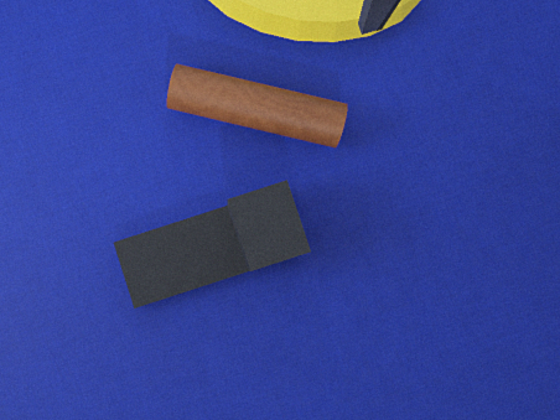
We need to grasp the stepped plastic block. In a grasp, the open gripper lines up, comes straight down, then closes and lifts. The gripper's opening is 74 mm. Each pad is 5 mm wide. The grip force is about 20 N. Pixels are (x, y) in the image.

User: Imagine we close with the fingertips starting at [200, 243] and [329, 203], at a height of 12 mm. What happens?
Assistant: It's held firmly, and lifts cleanly.
